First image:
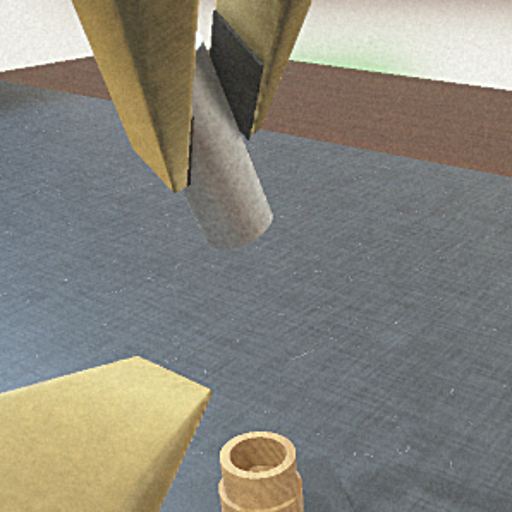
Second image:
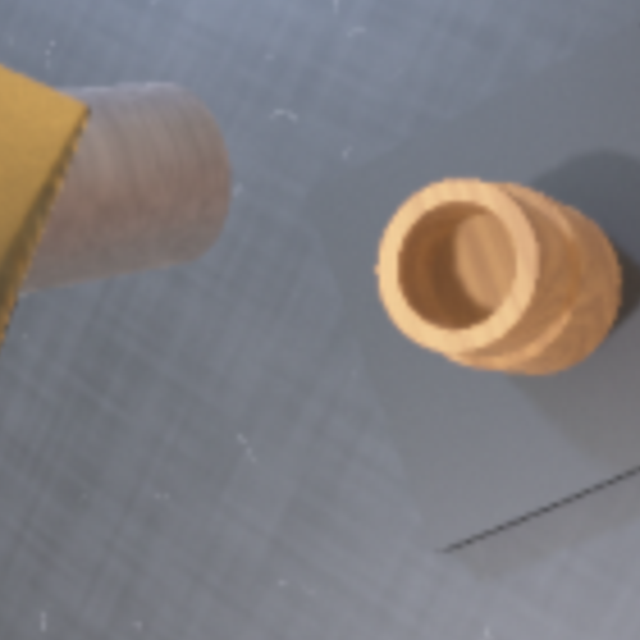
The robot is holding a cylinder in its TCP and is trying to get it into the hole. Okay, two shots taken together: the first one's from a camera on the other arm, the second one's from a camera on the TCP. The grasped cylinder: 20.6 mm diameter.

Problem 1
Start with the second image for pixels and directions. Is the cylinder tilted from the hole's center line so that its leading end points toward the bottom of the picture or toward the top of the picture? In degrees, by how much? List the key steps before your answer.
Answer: Leading end at [168, 173]
10 mm back along its center line: [99, 182]
If it were straight, that would be at [116, 157]
The difference has a component of 29.2 px toward the bottom of the picture
At about 9.32 px/mm, that's 29.2 / 9.32 = 3.1 mm
Its tail end leans asin(3.1 / 10) = 18° that way, so its leading end points toward the top of the picture
Answer: up, 18 deg
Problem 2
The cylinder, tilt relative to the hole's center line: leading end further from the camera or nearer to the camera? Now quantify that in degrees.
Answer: nearer, 11 deg
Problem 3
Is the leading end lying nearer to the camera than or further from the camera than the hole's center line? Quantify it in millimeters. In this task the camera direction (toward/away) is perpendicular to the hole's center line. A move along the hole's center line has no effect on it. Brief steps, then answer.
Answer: The second image: leading end at [168, 173], hole at [456, 265]
The first image: leading end at [238, 226], hole at [257, 454]
Let g be the gap along the axis, d the offset away from the second image's camera, and s the offset downward in the second image
s ≈ -0.8 mm
In the second image it looks 33.8 mm out along the axis: 0.41 g + 0.91 d = 33.8
In the first image it looks 66.0 mm out along the axis: 0.79 g + 0.31 d - 0.53 s = 66.0
Solving: g = 83.1 mm, d = -0.3 mm
Answer: nearer, 0.3 mm
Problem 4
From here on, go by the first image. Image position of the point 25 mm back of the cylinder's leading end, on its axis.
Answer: [200, 141]
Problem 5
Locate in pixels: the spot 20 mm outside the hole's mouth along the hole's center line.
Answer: [253, 409]
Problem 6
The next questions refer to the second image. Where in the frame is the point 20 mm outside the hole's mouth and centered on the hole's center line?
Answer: [403, 250]
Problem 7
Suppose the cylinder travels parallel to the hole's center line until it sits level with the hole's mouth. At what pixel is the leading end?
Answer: [459, 260]
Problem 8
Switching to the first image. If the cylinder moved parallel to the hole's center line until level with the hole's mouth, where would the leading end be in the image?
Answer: [259, 453]
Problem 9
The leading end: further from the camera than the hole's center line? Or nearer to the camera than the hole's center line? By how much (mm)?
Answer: further, 0.5 mm
